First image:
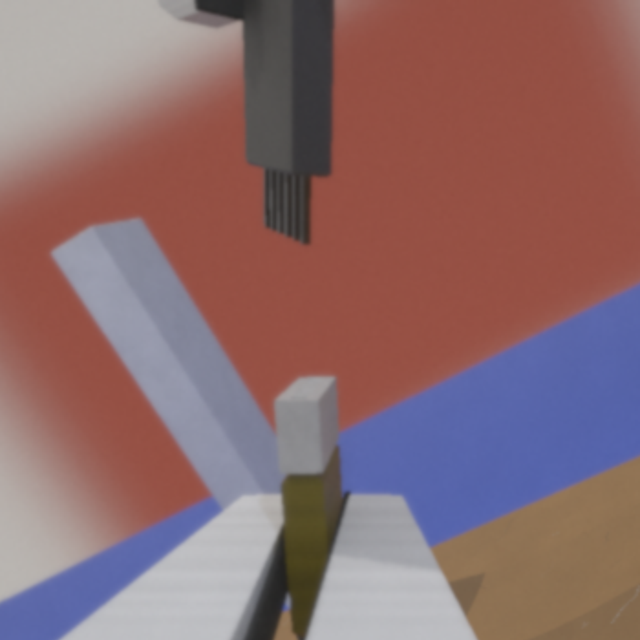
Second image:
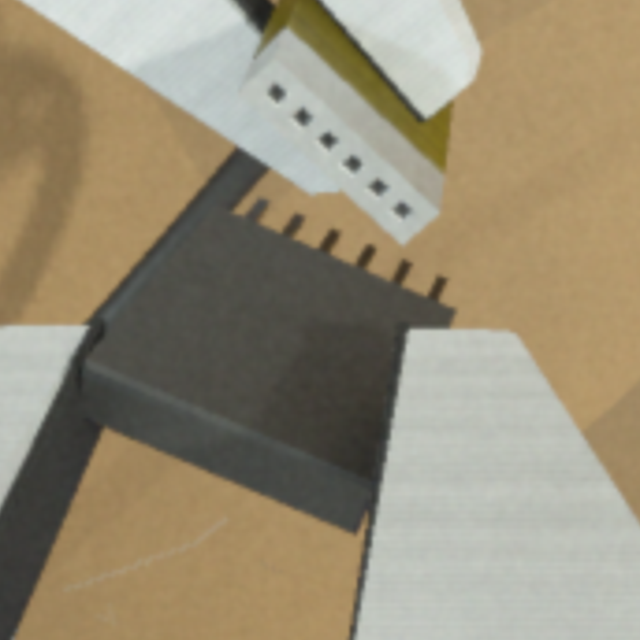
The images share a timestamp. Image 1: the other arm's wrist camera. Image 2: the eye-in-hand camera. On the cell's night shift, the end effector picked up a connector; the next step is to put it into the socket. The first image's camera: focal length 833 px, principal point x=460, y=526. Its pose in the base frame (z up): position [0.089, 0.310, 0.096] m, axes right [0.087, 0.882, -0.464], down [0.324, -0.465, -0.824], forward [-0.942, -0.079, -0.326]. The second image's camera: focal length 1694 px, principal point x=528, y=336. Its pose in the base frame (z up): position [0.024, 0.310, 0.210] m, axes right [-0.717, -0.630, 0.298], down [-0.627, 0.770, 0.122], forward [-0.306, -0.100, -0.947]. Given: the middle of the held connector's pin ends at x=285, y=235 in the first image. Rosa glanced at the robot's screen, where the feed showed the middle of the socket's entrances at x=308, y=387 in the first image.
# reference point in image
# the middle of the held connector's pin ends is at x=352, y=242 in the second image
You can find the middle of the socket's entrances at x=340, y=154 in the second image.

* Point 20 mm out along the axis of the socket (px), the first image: x=294, y=172
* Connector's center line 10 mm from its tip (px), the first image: x=285, y=121
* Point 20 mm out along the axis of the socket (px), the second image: x=307, y=275
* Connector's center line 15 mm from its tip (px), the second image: x=288, y=344
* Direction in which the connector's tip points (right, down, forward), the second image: [0.15, -0.44, 0.88]
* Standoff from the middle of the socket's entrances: 14.5 mm
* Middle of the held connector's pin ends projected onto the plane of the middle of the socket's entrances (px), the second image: x=371, y=158
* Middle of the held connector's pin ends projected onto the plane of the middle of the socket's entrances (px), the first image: x=296, y=385

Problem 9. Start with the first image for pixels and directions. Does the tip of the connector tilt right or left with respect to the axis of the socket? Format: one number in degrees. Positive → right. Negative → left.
-4

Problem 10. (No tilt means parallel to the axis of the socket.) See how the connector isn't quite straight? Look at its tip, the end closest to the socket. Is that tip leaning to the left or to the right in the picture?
Left

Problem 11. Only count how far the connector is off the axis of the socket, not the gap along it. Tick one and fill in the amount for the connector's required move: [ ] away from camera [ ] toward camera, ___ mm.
Toward camera, 2.0 mm

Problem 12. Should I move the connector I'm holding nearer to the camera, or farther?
I should move it nearer.

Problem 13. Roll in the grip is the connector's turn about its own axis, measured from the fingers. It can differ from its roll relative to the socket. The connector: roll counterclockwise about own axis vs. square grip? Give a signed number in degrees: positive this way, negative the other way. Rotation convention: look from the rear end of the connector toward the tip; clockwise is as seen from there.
-22

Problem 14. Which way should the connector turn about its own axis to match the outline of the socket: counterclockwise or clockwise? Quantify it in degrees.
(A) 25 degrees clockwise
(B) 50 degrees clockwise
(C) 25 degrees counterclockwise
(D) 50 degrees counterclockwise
A

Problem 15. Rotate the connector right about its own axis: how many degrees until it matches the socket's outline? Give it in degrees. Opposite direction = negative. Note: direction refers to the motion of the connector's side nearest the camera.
-25

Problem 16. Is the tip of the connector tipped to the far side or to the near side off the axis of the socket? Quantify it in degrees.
8 degrees to the far side

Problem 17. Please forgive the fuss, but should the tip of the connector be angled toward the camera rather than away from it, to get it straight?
Yes
